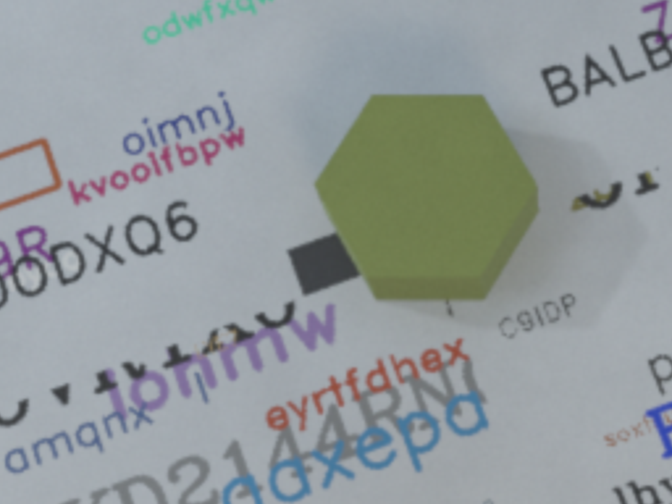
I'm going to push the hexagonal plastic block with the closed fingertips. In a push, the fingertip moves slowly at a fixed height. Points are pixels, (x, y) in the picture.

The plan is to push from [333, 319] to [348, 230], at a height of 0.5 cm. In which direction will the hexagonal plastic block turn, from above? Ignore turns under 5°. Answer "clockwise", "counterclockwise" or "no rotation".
clockwise
